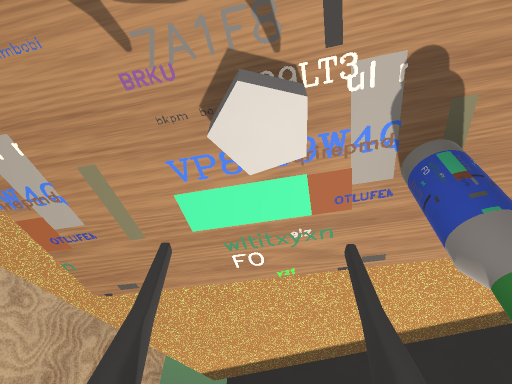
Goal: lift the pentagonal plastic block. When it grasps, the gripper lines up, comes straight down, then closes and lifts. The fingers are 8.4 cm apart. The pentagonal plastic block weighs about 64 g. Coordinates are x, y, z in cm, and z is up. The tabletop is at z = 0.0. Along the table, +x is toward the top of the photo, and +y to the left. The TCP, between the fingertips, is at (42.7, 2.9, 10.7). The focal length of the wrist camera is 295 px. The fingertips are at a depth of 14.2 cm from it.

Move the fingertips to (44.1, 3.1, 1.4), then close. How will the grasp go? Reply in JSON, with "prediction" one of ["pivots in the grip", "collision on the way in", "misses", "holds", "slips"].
{"prediction": "holds"}

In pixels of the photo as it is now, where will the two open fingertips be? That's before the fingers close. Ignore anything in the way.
(195, 127) and (317, 128)

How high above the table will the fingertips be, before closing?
1.4 cm

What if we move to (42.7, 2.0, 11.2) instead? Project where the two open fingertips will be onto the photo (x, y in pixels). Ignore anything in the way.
(189, 255) and (367, 256)

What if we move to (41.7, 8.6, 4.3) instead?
(111, 179) and (236, 180)
